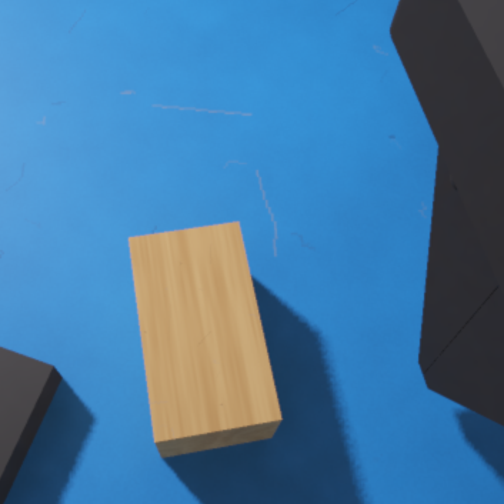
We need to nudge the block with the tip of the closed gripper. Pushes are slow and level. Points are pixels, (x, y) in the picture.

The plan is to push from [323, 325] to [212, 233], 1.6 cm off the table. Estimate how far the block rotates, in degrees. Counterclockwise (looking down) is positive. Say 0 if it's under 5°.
19
